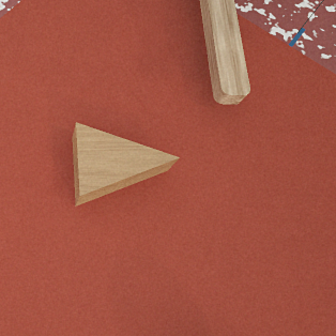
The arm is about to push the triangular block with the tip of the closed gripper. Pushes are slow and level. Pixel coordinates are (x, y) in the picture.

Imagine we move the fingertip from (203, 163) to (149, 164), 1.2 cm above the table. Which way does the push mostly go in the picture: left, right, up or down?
left

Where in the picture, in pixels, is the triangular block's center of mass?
(108, 164)

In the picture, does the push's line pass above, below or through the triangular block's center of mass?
Through it

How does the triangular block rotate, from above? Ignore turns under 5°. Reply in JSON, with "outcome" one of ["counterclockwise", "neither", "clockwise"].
{"outcome": "neither"}
